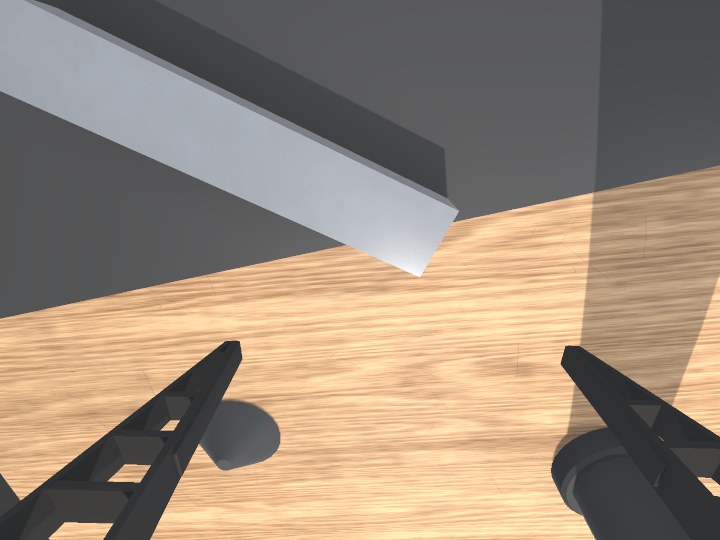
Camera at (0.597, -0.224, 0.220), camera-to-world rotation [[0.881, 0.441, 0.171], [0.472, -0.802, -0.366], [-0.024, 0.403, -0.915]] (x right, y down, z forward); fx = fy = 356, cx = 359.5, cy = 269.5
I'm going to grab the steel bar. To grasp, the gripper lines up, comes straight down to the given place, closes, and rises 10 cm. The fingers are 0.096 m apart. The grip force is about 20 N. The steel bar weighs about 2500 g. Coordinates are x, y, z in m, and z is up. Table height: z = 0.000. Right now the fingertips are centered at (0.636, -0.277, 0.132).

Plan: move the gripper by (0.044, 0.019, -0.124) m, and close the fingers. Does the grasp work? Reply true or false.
false

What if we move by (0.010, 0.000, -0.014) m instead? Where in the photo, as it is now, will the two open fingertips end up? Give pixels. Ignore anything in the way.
(282, 336) and (565, 341)

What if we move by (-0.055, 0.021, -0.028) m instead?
(132, 182) and (428, 184)
